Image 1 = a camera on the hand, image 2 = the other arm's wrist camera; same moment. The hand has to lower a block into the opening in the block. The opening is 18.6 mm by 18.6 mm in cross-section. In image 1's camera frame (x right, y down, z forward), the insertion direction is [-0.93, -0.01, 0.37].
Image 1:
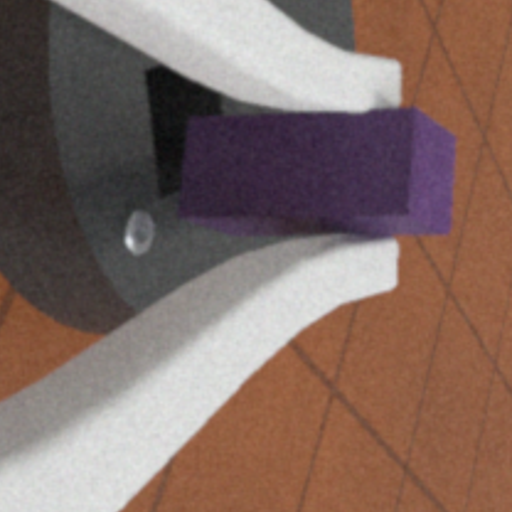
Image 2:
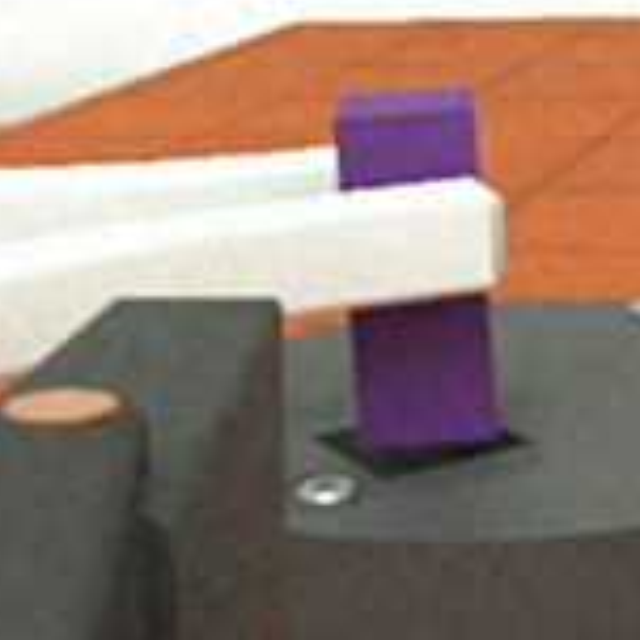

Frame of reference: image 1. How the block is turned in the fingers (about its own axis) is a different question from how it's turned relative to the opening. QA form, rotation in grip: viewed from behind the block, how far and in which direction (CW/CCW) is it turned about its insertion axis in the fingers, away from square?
14° CW

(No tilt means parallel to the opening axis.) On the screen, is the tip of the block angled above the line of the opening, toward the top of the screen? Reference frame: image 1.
No

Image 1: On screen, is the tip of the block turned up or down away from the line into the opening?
down

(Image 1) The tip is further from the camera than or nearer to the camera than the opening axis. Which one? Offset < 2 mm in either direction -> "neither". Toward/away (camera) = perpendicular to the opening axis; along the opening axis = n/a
neither

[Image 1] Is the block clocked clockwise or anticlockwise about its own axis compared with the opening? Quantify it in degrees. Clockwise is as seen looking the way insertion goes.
27 degrees clockwise

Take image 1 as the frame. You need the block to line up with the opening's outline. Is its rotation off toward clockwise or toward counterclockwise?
It's off toward clockwise.

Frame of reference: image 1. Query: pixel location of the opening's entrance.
(188, 121)

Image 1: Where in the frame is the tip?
(206, 178)

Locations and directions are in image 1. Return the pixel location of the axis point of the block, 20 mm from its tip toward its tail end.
(330, 175)

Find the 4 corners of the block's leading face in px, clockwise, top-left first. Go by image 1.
(187, 123), (234, 145), (225, 230), (176, 213)

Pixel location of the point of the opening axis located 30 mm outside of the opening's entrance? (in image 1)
(375, 123)

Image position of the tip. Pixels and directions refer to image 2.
(429, 430)

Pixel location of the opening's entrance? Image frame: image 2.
(420, 440)

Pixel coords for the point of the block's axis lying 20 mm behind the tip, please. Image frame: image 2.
(415, 246)

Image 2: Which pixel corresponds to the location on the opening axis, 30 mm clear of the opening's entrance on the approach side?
(401, 174)

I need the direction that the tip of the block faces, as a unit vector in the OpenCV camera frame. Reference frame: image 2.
[0.07, 0.99, 0.14]

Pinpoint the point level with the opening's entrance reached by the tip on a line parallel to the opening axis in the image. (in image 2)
(431, 463)

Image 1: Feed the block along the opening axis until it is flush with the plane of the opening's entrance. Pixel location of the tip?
(185, 177)
